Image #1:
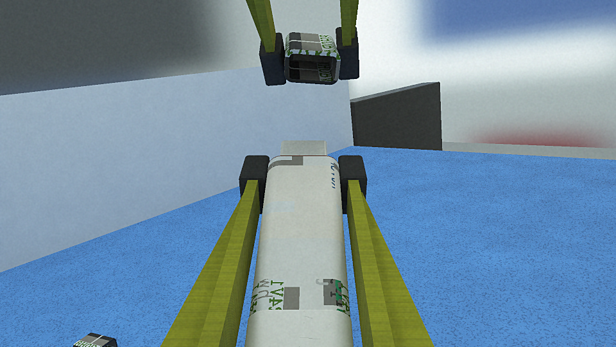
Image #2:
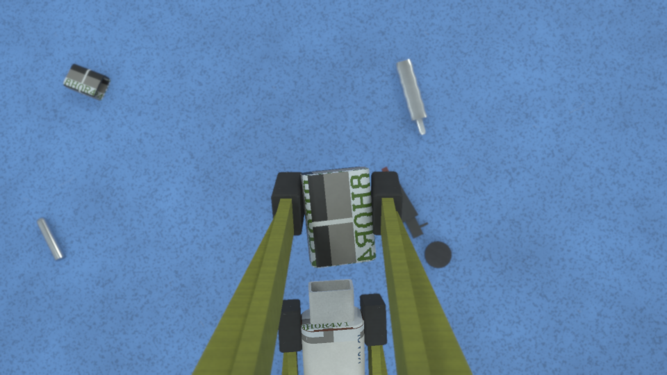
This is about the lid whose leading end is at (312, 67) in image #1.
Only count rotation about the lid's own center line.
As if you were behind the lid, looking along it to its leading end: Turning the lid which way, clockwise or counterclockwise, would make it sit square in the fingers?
clockwise
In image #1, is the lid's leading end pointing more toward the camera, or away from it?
toward
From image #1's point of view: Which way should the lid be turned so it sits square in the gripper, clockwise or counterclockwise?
counterclockwise
